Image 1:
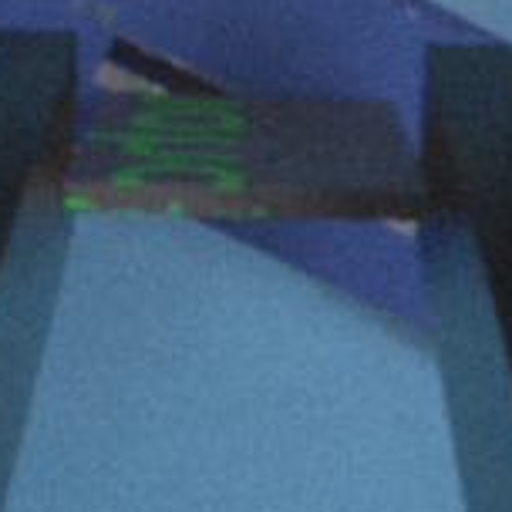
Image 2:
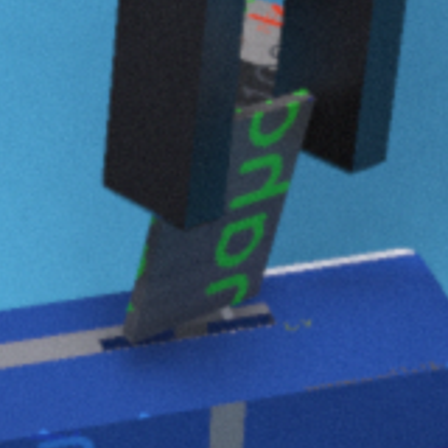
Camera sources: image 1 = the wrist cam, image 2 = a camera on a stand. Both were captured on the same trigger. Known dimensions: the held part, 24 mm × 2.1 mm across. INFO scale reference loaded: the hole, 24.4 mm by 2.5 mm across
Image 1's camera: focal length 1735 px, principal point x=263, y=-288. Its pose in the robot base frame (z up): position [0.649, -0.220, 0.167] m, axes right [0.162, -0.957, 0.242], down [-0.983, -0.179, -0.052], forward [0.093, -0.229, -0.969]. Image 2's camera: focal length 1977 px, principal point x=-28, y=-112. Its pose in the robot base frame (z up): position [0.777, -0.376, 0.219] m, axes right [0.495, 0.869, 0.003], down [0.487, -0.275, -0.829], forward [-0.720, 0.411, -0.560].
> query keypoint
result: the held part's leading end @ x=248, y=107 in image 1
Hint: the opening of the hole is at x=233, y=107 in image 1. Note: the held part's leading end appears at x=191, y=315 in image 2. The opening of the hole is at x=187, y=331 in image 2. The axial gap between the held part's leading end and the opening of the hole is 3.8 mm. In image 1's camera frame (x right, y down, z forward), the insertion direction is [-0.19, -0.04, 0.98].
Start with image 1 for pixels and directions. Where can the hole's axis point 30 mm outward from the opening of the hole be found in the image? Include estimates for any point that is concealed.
x=309, y=224
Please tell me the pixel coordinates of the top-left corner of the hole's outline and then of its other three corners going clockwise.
x=115, y=33, x=360, y=154, x=347, y=180, x=102, y=59
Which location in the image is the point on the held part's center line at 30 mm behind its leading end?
x=246, y=193
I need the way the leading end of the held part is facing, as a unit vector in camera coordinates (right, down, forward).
[0.00, 0.03, 1.00]
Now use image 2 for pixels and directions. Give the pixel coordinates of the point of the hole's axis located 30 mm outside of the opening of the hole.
x=195, y=148
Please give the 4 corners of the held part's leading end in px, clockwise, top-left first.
x=120, y=335, x=247, y=288, x=257, y=296, x=131, y=344
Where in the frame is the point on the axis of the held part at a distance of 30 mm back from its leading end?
x=243, y=124
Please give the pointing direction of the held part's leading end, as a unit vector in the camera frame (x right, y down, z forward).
[-0.18, 0.90, 0.41]
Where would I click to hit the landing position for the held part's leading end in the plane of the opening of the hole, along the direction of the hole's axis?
x=190, y=337
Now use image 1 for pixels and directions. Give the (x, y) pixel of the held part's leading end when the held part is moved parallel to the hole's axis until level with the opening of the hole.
x=240, y=95
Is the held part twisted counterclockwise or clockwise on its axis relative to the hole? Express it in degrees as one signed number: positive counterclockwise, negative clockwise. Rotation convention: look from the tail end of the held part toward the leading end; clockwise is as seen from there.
26
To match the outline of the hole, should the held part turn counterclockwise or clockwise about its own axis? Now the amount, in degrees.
clockwise, 26 deg
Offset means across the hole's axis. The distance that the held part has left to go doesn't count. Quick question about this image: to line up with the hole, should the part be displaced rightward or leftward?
It should be displaced leftward.
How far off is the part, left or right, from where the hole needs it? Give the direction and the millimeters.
0.6 mm right
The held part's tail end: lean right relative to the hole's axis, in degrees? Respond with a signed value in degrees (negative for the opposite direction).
-11
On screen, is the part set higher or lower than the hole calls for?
higher
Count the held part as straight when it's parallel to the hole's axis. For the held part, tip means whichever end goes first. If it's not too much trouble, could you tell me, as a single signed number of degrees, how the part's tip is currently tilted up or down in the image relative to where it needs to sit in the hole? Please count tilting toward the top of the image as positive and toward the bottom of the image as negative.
-5°
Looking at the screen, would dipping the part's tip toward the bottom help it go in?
No
